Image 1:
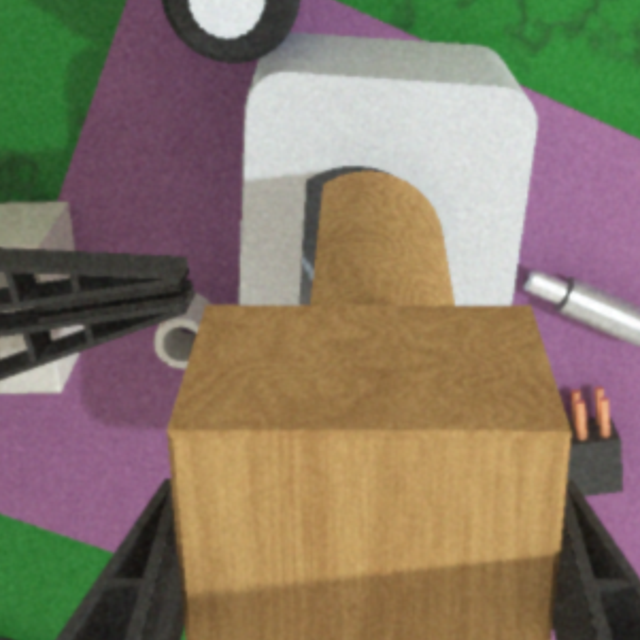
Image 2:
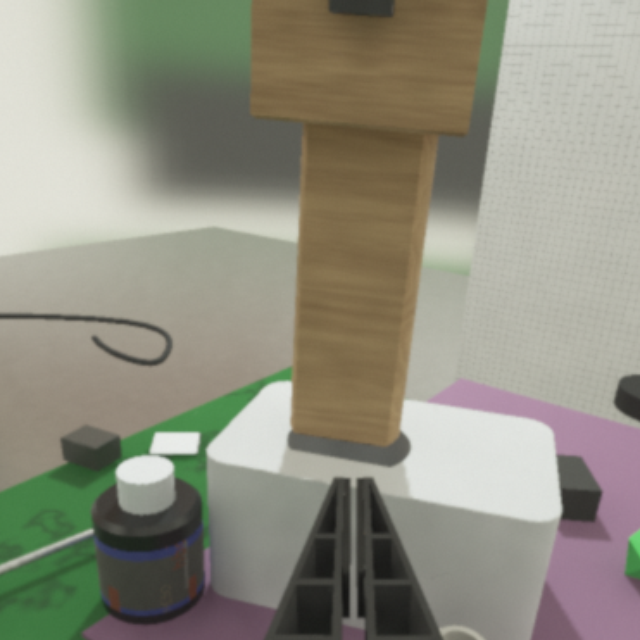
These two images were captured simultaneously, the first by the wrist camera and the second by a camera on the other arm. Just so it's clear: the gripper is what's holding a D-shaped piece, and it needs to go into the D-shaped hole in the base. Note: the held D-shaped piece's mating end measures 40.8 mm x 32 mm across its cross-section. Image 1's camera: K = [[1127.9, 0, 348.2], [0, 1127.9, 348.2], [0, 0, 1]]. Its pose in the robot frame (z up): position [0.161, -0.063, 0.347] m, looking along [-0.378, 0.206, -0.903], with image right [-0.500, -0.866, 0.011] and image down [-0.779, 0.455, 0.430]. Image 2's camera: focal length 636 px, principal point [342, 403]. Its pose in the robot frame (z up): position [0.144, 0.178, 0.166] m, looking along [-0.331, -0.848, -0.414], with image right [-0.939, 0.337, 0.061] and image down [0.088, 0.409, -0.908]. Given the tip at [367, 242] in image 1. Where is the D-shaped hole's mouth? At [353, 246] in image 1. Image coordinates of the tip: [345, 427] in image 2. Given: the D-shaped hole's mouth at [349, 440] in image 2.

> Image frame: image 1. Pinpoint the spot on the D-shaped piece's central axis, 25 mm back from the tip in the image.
[367, 279]

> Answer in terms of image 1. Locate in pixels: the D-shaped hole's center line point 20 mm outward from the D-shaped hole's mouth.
[354, 274]

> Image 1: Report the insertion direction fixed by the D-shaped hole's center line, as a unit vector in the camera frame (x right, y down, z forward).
[-0.01, -0.43, 0.90]

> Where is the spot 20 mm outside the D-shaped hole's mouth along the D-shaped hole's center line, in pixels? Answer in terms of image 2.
[352, 390]

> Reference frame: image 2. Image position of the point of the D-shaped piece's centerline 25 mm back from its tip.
[350, 364]

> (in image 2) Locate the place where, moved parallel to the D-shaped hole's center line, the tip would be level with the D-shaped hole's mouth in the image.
[344, 435]

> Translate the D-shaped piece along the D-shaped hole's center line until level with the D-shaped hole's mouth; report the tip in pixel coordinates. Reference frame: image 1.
[367, 238]

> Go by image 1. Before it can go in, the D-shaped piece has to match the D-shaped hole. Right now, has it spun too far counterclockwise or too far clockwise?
counterclockwise

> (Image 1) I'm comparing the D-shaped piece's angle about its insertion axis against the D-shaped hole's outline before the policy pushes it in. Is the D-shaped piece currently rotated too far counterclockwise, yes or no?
Yes.

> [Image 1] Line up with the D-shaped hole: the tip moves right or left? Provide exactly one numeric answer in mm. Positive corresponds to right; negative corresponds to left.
-3.8

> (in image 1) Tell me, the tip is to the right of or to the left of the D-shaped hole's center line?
right

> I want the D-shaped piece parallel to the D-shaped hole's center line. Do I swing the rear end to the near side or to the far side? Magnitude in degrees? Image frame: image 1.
0.9° to the near side

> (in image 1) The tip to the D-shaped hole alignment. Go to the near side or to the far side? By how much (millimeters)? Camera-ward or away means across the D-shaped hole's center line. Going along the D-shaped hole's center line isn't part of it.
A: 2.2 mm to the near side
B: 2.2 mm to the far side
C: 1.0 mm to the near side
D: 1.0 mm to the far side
B

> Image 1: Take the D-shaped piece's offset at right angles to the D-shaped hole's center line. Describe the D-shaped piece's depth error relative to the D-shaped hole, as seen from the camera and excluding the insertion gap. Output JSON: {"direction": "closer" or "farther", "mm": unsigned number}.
{"direction": "closer", "mm": 2.2}

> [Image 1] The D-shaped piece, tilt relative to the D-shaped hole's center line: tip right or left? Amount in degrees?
1.5° right

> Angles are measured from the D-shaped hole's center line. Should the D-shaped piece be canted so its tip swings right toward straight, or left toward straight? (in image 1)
Left
